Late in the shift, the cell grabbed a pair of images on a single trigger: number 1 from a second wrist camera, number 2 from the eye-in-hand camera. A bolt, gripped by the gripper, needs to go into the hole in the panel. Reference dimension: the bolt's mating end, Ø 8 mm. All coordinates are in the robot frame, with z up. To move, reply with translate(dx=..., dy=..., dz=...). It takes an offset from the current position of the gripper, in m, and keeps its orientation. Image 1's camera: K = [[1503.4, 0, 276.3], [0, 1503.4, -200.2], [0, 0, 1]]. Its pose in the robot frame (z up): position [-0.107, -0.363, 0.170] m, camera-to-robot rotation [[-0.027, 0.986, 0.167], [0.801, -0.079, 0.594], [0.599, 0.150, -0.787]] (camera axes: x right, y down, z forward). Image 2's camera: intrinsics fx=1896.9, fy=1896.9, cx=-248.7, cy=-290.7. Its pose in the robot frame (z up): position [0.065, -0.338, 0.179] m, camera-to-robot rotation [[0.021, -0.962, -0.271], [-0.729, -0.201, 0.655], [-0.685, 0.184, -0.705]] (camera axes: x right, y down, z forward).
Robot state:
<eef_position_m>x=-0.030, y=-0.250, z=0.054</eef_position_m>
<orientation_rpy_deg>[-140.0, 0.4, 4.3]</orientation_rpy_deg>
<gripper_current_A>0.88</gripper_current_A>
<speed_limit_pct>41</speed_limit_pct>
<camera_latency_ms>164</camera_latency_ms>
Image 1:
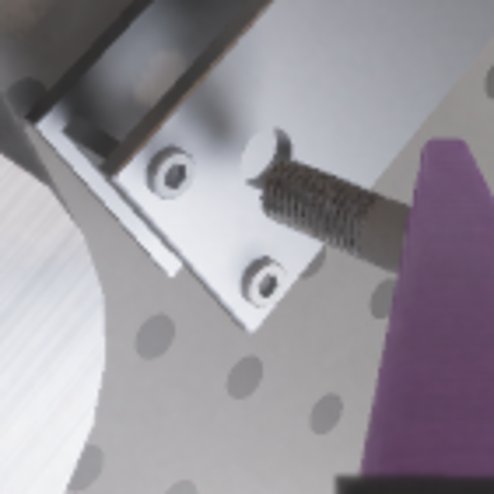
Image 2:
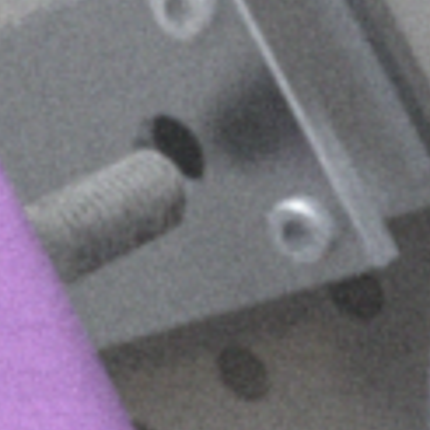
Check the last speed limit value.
41%
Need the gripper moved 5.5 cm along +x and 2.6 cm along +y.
translate(dx=0.055, dy=0.026, dz=0.000)
